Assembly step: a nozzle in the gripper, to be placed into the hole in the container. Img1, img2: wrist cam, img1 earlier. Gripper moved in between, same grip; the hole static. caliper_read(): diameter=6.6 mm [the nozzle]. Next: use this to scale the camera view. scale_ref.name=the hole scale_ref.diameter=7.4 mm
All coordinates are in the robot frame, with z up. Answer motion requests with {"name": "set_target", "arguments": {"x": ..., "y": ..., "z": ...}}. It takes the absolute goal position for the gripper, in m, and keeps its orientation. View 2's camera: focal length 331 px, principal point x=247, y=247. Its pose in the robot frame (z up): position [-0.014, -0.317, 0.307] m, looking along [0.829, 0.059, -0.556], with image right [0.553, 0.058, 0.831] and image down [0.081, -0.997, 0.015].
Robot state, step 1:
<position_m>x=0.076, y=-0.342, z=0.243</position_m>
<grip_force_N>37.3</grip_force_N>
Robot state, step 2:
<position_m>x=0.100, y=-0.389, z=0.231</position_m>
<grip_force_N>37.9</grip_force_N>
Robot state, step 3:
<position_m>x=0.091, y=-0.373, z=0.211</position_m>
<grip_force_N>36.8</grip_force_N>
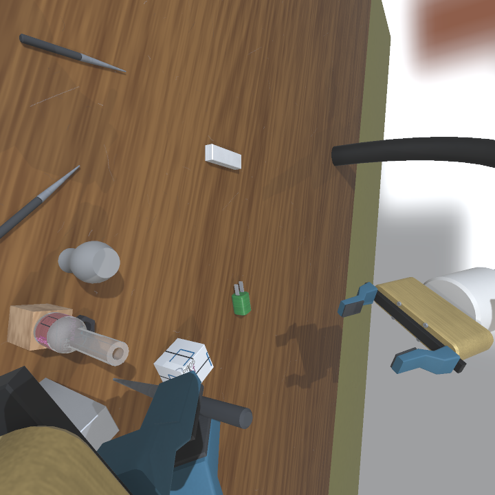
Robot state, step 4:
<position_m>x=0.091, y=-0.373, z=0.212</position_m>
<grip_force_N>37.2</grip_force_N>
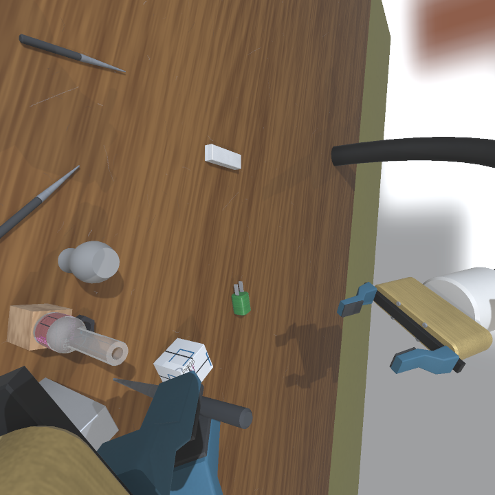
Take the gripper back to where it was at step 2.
{"name": "set_target", "arguments": {"x": 0.100, "y": -0.389, "z": 0.231}}
